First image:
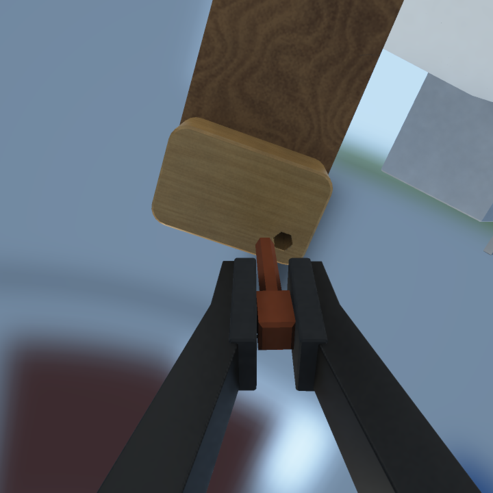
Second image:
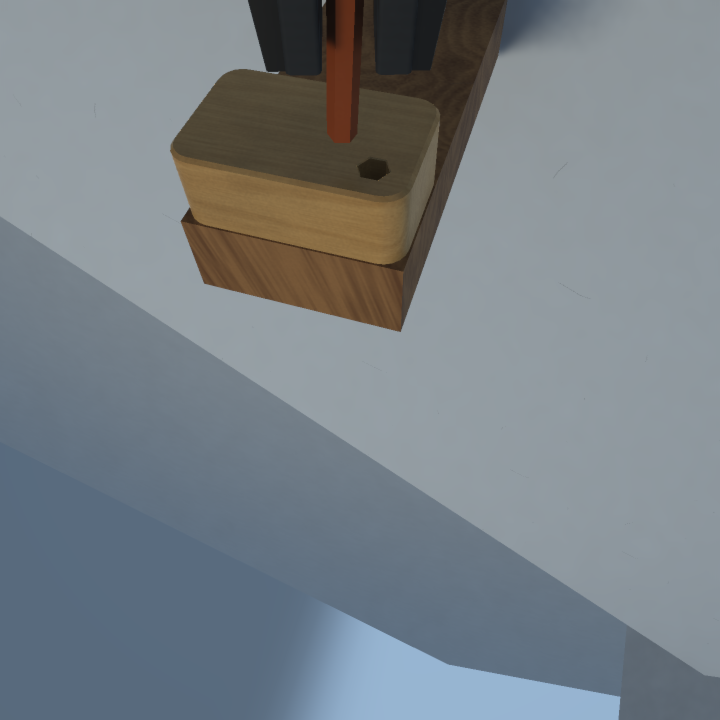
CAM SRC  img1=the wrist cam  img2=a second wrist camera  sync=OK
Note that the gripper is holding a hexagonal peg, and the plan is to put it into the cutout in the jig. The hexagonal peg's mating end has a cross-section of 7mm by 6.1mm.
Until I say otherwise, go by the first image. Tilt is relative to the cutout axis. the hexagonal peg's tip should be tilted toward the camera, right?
no
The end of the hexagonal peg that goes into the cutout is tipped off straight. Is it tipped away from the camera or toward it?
toward
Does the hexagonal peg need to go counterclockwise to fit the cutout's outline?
No
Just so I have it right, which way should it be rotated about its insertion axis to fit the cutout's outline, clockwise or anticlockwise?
Clockwise
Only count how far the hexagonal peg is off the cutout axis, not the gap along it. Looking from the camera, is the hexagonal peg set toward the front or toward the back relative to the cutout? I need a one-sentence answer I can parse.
It is set toward the front.
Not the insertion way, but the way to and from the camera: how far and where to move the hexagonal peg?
3 mm farther from the camera
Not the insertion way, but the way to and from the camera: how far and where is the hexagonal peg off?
3 mm too close to the camera
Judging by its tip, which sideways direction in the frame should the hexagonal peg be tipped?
Right
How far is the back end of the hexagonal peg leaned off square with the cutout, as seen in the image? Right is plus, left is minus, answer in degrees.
4°
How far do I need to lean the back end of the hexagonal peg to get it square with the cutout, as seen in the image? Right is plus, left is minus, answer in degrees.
-4°
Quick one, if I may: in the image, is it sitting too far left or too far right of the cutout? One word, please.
left
